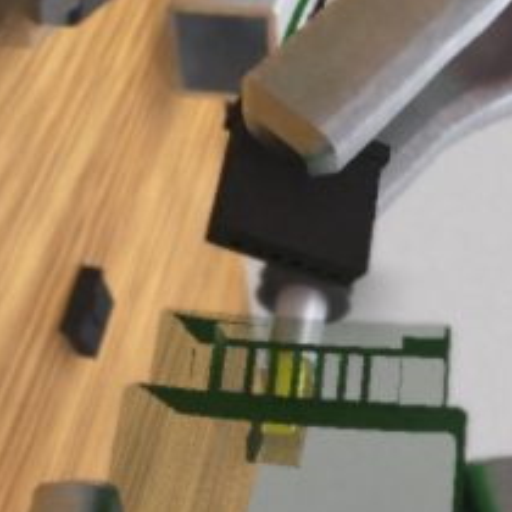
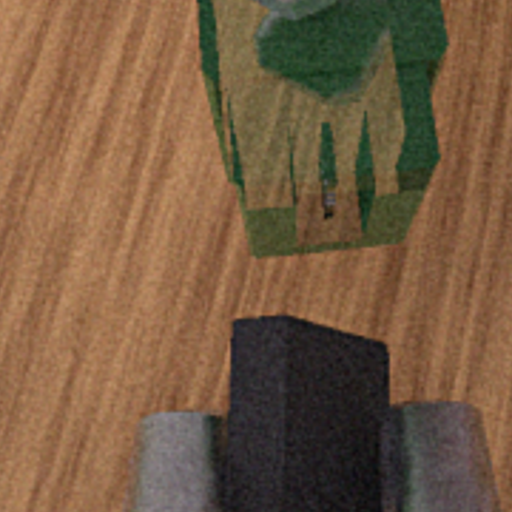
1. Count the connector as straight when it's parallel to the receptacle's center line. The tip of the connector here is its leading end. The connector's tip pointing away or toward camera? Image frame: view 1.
toward
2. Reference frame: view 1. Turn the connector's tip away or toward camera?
away
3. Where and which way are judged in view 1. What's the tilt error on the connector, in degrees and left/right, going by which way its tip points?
3° left
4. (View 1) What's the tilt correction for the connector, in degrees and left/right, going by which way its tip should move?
3° right
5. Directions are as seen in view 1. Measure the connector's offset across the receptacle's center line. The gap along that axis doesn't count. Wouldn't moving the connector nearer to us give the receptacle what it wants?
Yes
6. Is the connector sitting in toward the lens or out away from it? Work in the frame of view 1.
out
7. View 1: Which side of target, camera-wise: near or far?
Far.
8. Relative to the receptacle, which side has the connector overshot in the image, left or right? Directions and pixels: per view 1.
Left
